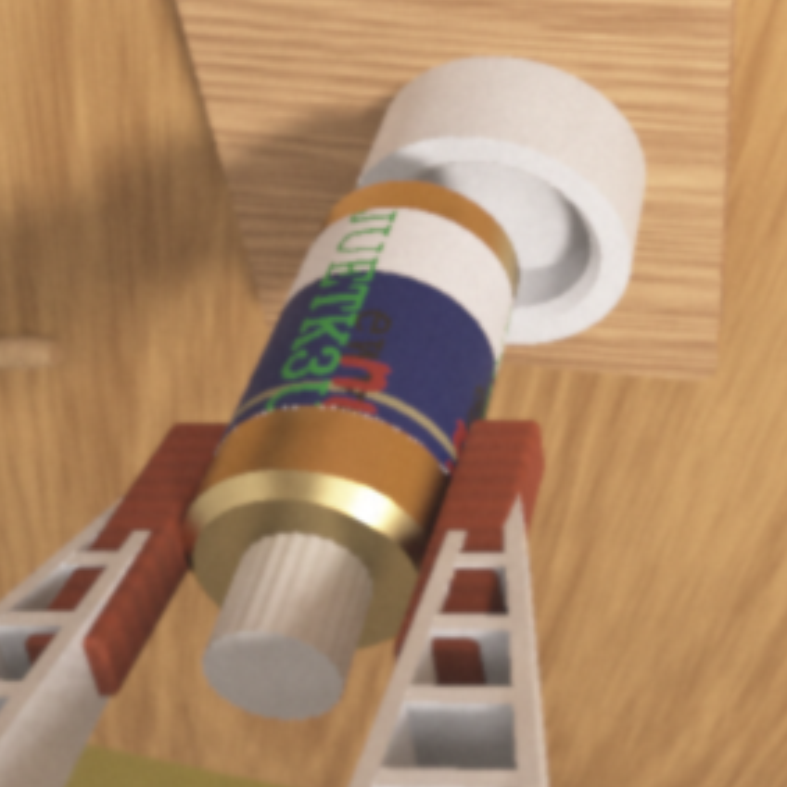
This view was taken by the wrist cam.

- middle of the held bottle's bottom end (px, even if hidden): [421, 255]
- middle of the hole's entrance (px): [488, 247]
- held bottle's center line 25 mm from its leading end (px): [378, 378]
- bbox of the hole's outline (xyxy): [388, 170, 588, 317]
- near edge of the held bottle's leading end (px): [441, 189]
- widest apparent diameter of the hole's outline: 203 px
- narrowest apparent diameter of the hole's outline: 140 px
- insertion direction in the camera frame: [0.11, -0.66, 0.74]
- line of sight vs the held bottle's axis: 40 degrees
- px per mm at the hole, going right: 6.7

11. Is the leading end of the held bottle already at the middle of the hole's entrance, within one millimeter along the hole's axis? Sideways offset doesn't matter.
no
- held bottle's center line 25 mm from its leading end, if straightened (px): [374, 395]
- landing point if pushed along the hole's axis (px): [442, 195]

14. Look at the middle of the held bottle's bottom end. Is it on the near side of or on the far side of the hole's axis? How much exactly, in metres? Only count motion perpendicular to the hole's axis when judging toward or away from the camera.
near side, 0.0075 m

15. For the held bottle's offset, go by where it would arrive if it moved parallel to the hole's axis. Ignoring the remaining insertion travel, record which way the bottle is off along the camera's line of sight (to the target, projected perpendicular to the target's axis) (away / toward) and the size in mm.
Toward, 7.5 mm

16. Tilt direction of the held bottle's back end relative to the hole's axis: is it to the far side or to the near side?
near side
